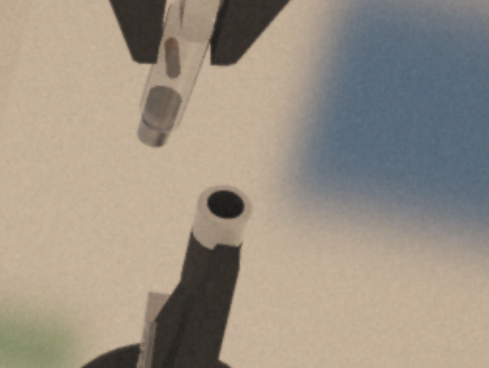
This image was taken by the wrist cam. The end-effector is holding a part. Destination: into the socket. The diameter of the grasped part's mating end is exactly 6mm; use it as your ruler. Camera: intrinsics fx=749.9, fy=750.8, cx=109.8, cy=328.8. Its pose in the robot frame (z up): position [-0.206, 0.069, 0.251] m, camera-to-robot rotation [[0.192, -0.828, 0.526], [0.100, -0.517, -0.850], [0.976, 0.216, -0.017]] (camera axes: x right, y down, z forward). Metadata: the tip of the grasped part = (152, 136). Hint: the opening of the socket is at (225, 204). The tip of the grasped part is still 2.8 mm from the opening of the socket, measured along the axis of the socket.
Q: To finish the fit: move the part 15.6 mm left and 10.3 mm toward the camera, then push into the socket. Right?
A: Not yet. That move goes the wrong way. Tilt the part's tail end 8° left and 6° toward the camera, pivoting on its tip. Shift the part 15.6 mm right and 10.3 mm toward the camera. Then guide it straight in.
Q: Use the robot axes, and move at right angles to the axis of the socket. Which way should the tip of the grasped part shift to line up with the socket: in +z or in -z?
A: +z
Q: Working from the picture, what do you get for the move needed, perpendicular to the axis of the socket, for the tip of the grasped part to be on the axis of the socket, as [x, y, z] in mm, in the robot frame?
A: [-10.5, 0.7, 15.5]
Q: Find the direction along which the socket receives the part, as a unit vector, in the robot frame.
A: [0.00, -1.00, 0.04]
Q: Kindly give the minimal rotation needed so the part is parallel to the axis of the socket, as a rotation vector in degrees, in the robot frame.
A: [-8, 0, 5]
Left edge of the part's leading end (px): (136, 131)
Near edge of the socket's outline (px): (223, 218)
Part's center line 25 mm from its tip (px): (192, 15)
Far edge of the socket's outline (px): (228, 190)
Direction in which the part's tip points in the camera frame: [-0.21, 0.57, 0.79]
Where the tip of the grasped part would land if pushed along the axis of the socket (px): (150, 147)
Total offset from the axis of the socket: 18.7 mm
